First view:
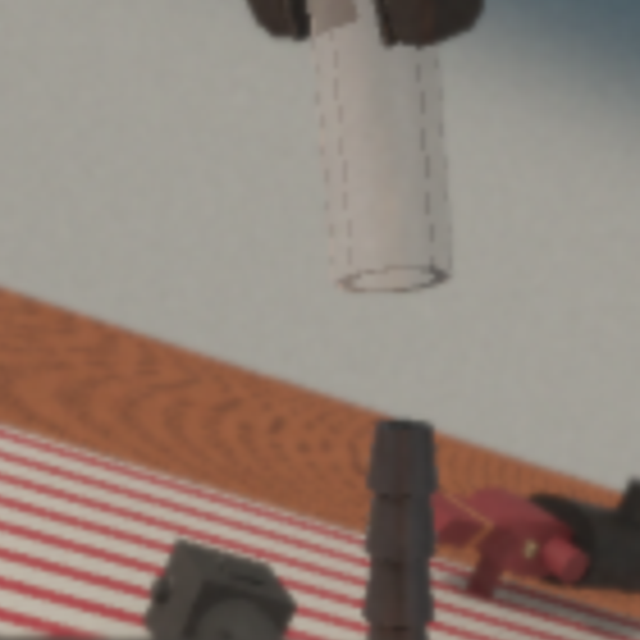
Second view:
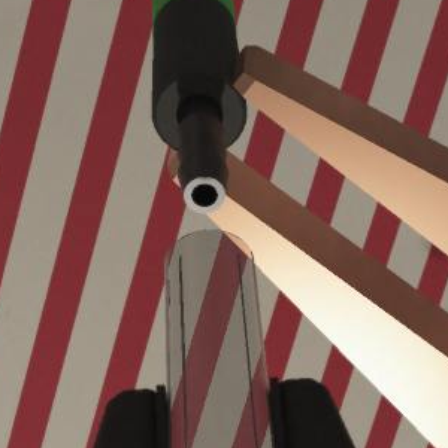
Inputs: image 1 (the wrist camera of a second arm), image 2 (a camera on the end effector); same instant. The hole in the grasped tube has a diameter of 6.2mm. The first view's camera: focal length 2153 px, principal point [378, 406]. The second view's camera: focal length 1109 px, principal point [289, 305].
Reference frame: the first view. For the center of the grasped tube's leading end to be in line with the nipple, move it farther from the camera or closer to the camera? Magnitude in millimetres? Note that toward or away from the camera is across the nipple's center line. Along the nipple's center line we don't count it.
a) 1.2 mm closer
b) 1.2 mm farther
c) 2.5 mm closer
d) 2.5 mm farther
b
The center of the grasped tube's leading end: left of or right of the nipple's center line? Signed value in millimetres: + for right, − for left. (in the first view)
-1.1
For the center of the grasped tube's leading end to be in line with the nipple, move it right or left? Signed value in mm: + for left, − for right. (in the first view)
-1.1
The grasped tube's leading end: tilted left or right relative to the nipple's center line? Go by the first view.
right
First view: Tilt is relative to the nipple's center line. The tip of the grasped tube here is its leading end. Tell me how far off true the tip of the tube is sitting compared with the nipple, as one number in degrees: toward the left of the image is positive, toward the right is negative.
-6°
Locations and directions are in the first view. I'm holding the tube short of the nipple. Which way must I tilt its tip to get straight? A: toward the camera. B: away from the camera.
A
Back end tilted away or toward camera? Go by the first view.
toward
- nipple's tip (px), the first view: [404, 424]
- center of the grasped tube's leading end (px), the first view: [393, 279]
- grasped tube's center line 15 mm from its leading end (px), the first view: [378, 80]
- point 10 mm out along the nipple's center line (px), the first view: [408, 295]
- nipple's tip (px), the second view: [204, 195]
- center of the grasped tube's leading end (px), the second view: [209, 262]
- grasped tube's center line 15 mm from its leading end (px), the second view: [216, 367]
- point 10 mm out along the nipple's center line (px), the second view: [207, 242]
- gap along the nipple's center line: 11.3 mm
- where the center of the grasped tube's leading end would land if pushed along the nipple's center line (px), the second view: [206, 208]
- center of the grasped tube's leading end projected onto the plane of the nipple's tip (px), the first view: [389, 427]
